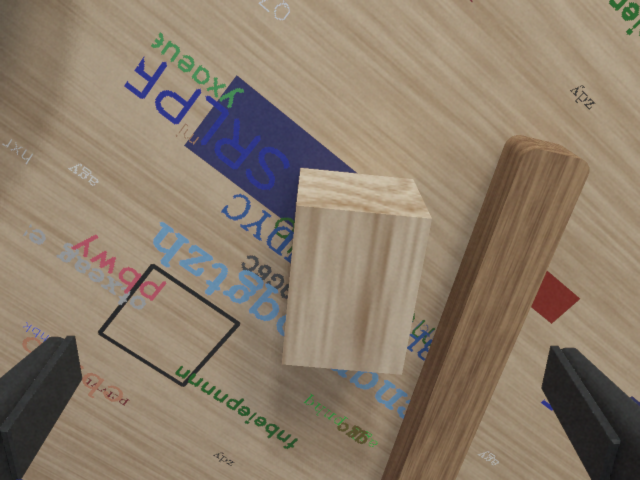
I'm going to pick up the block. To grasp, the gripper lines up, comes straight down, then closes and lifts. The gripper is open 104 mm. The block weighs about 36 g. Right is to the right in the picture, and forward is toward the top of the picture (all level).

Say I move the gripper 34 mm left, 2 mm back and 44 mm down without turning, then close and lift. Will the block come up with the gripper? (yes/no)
no

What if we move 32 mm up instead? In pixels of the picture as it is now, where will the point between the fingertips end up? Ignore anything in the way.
(310, 470)

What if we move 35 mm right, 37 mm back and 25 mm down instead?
(437, 416)

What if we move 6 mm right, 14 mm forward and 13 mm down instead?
(338, 278)

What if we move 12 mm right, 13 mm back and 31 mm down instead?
(358, 334)
